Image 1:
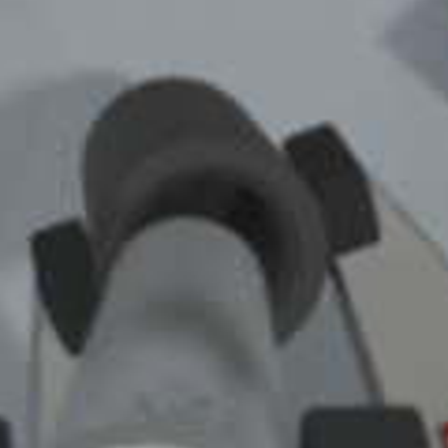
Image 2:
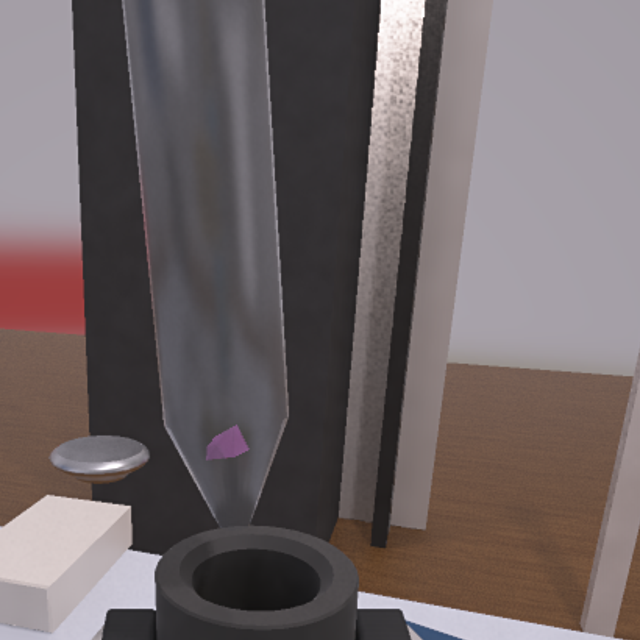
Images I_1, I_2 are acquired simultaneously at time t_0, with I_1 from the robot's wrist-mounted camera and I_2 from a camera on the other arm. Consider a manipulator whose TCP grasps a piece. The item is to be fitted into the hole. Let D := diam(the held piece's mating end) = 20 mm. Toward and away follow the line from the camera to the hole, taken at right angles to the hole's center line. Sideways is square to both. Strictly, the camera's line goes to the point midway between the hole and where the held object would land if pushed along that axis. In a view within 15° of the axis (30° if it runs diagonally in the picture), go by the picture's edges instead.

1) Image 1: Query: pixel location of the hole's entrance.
(210, 254)
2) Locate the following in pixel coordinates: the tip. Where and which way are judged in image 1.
(189, 271)
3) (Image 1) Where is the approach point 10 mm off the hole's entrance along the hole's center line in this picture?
(218, 272)
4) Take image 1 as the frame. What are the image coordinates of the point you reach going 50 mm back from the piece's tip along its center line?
(180, 360)
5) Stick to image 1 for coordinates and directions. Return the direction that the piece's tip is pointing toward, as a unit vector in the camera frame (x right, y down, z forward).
[0.08, 0.00, 1.00]
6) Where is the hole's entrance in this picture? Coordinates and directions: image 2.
(256, 568)
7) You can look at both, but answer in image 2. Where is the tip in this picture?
(234, 525)
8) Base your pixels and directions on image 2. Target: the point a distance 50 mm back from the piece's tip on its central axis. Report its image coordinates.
(209, 209)
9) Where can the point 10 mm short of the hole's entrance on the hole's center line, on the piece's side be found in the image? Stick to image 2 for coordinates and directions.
(257, 513)
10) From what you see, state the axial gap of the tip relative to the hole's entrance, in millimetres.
8 mm
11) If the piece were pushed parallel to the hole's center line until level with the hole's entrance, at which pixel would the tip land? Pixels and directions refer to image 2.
(234, 565)
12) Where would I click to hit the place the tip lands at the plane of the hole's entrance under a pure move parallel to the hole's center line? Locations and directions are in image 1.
(184, 258)
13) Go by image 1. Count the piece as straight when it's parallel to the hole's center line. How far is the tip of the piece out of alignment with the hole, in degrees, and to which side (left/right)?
4 degrees, right
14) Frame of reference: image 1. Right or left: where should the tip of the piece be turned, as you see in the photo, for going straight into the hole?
left
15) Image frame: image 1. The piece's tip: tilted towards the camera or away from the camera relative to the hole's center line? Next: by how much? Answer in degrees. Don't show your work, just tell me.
Away, 6°
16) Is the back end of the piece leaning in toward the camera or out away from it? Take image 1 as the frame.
toward
